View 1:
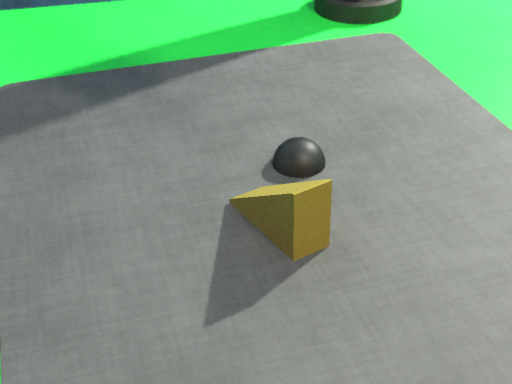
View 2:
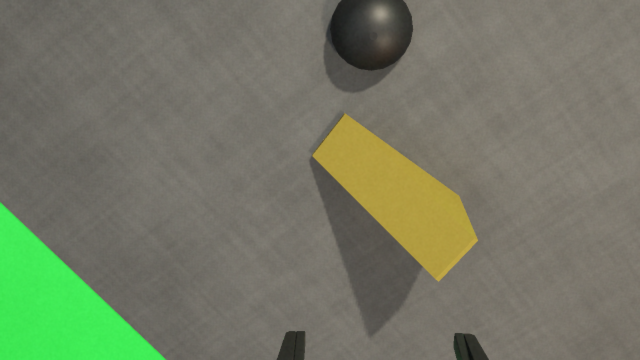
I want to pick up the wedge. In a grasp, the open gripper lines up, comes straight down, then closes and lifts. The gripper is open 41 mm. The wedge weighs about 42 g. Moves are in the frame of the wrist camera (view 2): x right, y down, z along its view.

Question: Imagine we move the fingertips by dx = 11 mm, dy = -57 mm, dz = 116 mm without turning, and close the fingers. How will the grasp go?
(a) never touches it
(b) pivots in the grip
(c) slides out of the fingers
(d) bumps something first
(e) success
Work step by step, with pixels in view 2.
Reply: Open fingertips: (334, 152) and (423, 152)
Their height above the table: 13 mm
Way in: clear.
The fingers overlap it by 8 mm from their tips.
They meet a corner or a slope.
That's too steep for friction to hold.
Answer: c

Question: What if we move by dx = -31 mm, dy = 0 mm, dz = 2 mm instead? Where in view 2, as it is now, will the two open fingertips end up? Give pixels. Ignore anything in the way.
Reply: (195, 335) and (341, 337)
